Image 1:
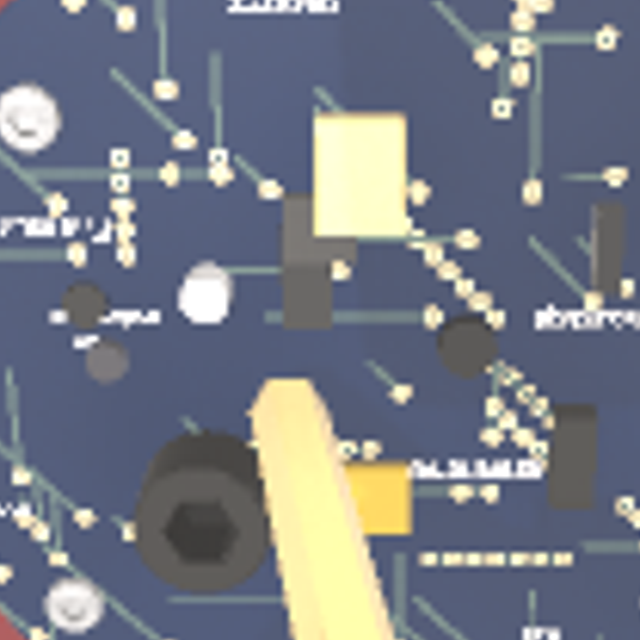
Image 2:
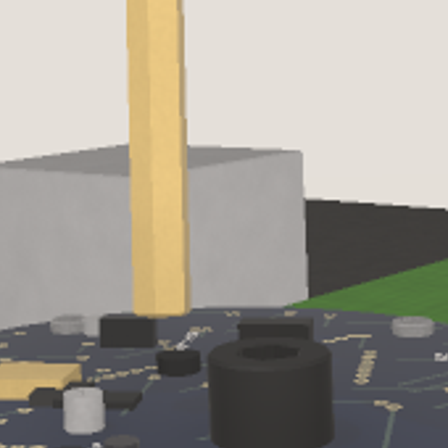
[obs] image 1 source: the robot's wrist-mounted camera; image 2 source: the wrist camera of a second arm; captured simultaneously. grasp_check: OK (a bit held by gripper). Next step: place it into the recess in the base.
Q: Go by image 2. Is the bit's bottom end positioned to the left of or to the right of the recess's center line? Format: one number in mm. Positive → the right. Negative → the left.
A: -12.1
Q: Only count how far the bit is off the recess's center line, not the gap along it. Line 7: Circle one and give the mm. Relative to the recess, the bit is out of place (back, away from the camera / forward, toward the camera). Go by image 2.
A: Back, away from the camera, 11.9 mm
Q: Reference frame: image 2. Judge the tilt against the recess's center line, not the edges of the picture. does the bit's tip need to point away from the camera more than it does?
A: yes
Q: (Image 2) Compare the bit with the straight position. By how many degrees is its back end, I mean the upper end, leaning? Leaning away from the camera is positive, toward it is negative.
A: +8.3°
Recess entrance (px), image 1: (201,533)
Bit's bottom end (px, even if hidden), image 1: (287,408)
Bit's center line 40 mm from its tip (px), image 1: (337,608)
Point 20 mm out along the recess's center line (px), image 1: (179,633)
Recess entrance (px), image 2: (268,351)
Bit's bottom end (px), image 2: (162,315)
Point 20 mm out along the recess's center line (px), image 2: (261,173)
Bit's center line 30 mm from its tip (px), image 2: (156,67)
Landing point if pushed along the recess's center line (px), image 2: (163,330)
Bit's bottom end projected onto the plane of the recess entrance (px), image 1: (288,400)
